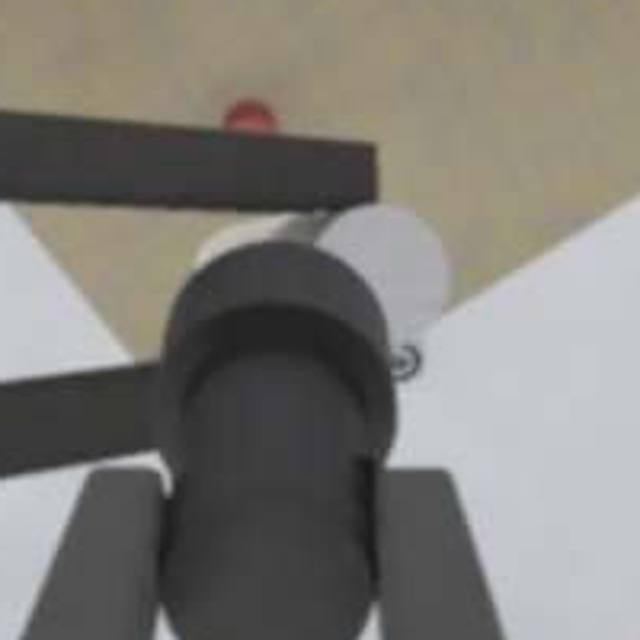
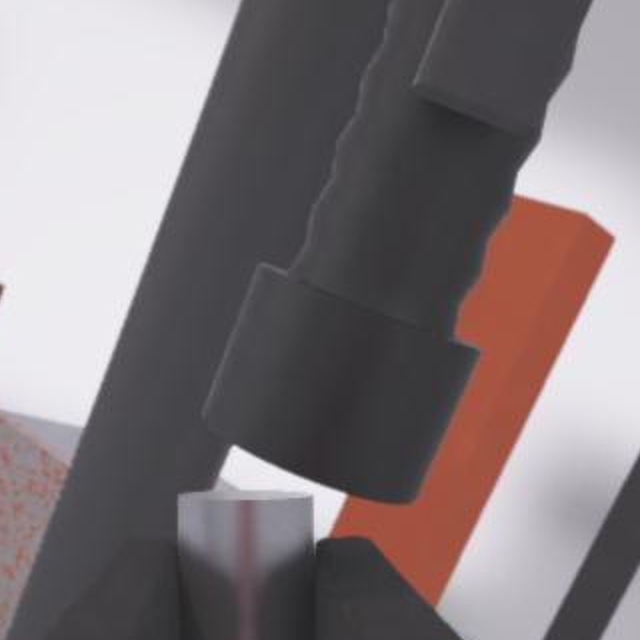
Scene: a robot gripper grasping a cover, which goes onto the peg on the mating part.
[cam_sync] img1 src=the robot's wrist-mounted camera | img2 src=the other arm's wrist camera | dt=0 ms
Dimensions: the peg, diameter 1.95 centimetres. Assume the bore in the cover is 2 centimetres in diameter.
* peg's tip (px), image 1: x=379, y=277
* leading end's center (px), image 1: x=276, y=344
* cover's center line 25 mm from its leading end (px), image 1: x=273, y=437
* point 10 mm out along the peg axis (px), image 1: x=397, y=277
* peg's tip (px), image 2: x=245, y=494
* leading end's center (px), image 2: x=308, y=455
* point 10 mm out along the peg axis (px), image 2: x=245, y=424
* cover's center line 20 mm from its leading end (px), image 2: x=370, y=305
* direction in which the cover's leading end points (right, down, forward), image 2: [-0.35, 0.90, 0.26]
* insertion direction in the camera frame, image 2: [0.01, 1.00, 0.07]
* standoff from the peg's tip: 6.0 mm
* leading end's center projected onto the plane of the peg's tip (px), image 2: x=309, y=502
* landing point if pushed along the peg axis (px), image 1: x=269, y=342
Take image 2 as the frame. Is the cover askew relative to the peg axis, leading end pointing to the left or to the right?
left
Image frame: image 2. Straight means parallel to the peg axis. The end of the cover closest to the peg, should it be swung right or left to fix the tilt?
It should be swung right.
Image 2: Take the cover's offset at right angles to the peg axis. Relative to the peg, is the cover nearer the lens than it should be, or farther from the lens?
Nearer
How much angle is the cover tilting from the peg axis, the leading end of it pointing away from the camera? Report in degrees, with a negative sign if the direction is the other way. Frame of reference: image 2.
+11
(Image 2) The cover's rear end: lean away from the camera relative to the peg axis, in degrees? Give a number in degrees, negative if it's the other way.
-11
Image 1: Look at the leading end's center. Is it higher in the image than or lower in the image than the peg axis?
lower
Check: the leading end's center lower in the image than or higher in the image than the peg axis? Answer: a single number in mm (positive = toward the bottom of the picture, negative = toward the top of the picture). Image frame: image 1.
+8.6
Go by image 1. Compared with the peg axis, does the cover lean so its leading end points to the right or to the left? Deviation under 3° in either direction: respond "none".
right
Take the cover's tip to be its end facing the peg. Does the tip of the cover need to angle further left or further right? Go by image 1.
Further left
